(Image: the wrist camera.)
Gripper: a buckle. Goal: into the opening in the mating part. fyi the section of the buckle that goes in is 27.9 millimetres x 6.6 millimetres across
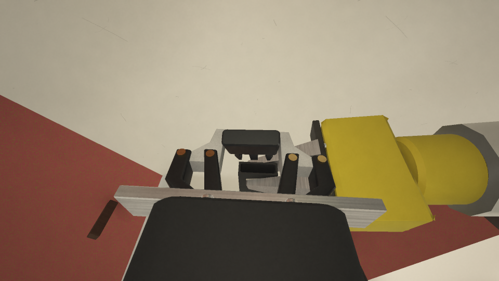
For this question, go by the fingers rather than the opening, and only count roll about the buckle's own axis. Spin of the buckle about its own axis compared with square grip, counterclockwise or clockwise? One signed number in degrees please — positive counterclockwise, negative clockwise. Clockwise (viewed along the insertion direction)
1
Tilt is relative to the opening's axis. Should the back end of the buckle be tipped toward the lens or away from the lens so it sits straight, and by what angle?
Away from the lens, 19°
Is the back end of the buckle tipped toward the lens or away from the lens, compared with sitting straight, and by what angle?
Toward the lens, 19°
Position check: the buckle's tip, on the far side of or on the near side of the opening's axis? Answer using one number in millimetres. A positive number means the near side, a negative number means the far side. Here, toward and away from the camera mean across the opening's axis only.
-4
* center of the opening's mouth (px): (258, 168)
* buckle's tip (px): (254, 156)
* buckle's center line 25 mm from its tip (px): (252, 148)
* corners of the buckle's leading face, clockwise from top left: (238, 151), (270, 152), (270, 160), (238, 159)
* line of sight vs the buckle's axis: 12 degrees
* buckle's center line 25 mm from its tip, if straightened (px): (255, 137)
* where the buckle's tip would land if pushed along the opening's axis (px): (253, 163)
